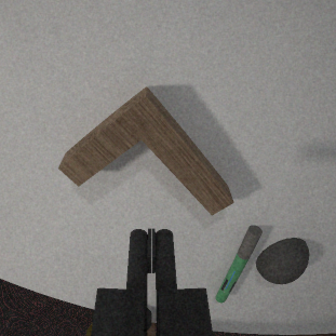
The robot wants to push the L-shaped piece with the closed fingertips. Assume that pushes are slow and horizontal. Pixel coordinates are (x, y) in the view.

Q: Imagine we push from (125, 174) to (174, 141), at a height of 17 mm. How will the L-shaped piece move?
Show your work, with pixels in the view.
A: In the view, it goes mostly right.
The center of mass is at (152, 152).
The push's line passes through the center of mass.
Pushing right, through the center of mass, slides it with almost no turn.
Answer: It slides along with almost no turn.
